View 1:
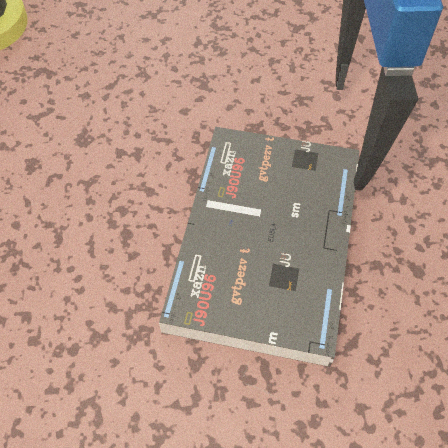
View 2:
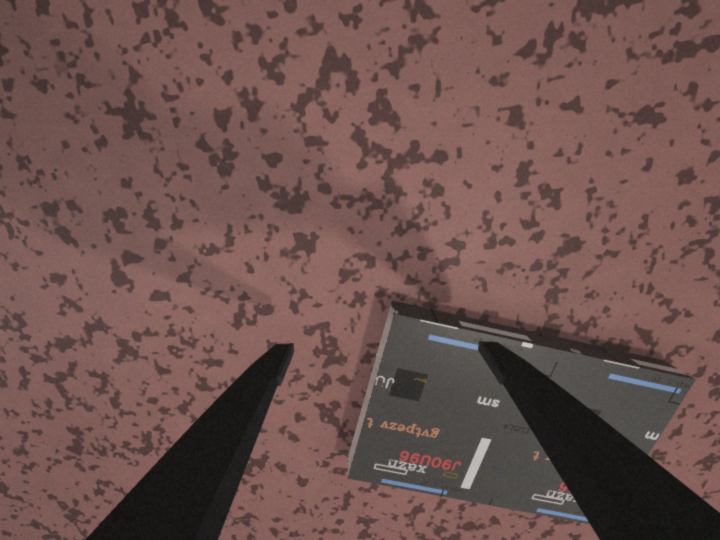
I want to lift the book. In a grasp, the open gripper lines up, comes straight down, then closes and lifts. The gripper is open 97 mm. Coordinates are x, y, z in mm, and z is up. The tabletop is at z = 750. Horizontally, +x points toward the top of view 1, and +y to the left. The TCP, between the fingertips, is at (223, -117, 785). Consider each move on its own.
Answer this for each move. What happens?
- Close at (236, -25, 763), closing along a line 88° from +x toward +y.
It slips out as the fingers close.
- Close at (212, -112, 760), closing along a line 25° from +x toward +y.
It slips out as the fingers close.
